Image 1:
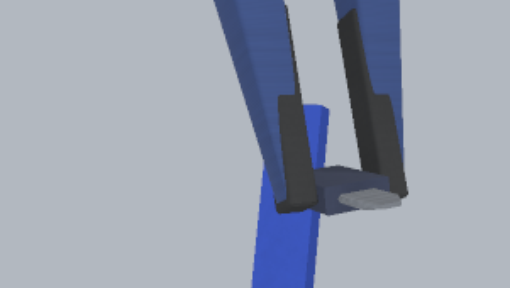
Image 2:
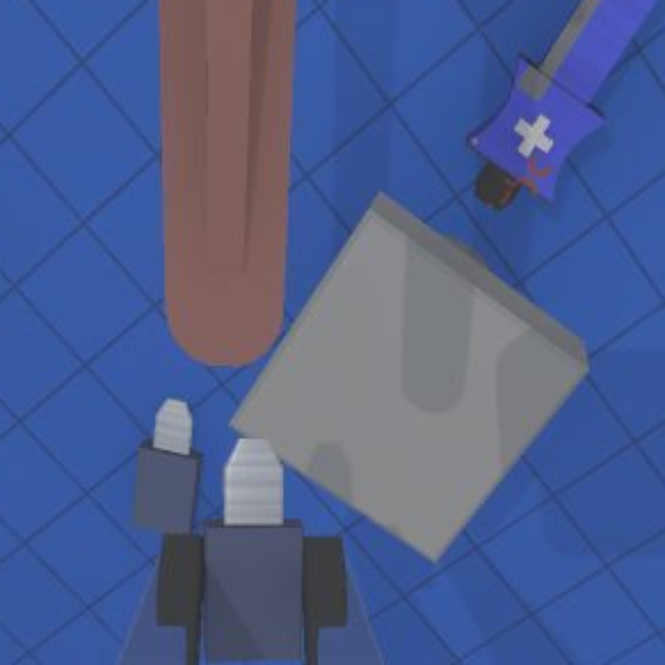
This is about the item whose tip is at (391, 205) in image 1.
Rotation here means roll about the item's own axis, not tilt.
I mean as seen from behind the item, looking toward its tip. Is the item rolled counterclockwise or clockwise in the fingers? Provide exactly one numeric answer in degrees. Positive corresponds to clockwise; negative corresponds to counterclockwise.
+5.4

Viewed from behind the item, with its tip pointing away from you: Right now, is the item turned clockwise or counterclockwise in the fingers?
clockwise

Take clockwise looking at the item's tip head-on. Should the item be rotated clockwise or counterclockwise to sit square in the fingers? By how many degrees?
clockwise, 5.4°
